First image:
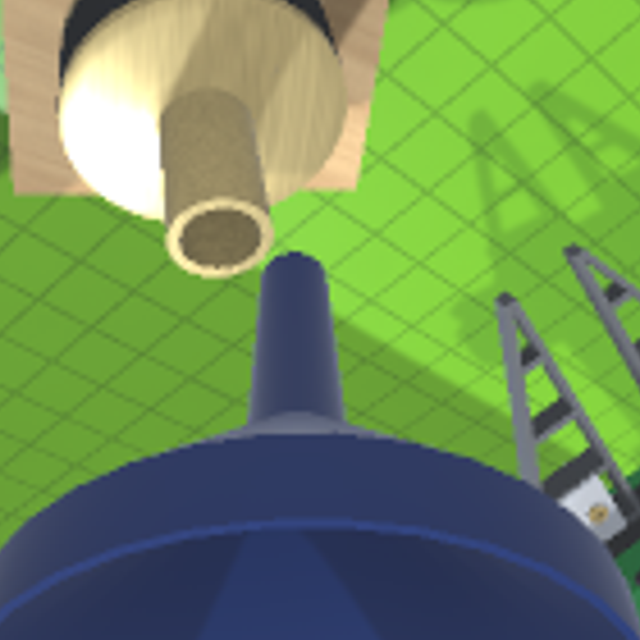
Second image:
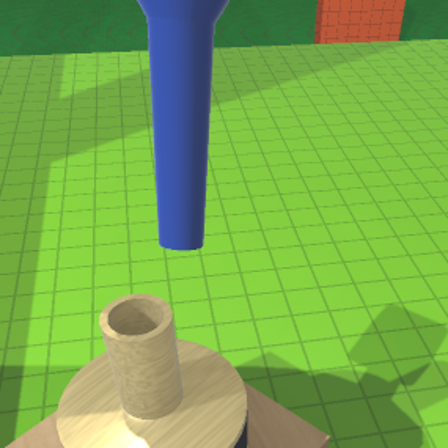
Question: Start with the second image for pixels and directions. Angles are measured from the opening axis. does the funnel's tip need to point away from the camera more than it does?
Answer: yes
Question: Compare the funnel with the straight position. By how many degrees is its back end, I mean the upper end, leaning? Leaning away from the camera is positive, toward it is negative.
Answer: +17°
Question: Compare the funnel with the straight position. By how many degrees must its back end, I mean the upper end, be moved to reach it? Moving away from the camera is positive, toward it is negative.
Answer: -17°
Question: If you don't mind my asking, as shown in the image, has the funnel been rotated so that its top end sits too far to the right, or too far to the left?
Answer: Its top end sits 7° too far to the right.
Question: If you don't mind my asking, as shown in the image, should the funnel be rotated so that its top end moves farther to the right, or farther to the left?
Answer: Its top end should move 7° farther to the left.
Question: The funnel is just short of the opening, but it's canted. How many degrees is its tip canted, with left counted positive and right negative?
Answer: +7°
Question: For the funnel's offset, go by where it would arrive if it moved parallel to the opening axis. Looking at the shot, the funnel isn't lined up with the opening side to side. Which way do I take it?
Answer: Left
